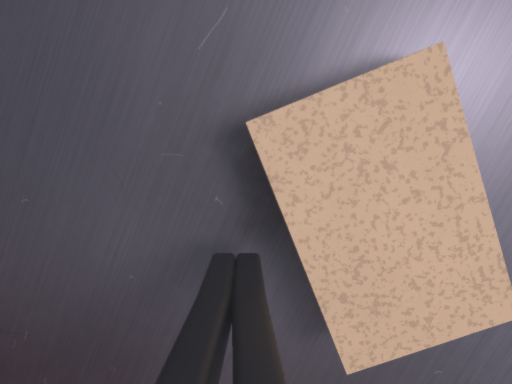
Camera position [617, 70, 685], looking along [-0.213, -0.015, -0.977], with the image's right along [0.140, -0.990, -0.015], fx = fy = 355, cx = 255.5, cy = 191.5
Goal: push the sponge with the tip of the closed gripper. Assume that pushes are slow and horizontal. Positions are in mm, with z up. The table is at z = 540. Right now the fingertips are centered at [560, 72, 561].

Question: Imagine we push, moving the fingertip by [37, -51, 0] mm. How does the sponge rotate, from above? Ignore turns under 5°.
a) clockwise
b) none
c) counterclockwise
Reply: a

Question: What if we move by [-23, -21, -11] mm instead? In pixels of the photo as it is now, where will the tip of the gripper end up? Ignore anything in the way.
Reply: [281, 315]

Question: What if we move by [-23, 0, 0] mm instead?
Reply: [228, 322]
